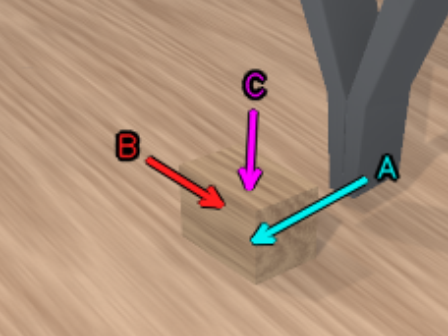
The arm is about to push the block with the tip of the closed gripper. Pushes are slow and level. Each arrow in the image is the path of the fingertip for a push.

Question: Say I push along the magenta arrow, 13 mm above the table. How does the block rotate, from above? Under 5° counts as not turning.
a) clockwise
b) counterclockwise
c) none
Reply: b
